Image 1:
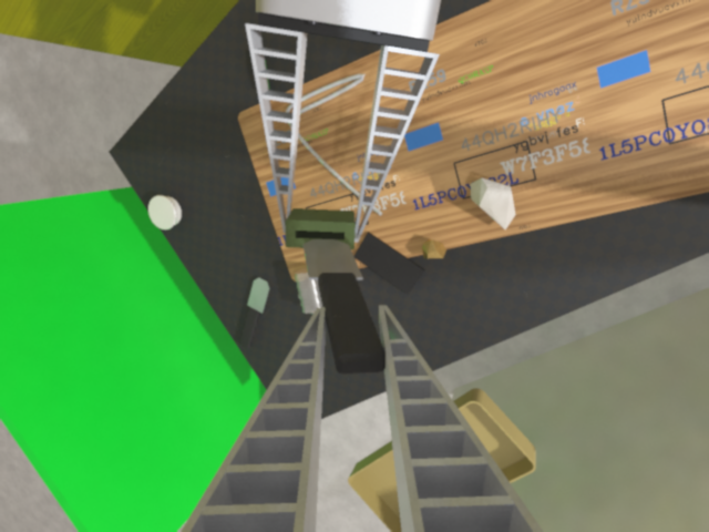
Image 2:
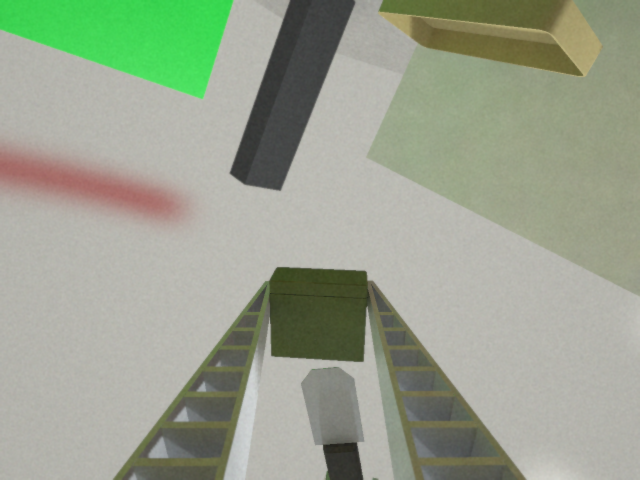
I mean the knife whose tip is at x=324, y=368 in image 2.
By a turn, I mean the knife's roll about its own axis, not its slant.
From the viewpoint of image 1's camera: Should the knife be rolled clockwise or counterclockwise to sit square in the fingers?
Counterclockwise

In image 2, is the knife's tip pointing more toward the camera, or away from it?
Toward
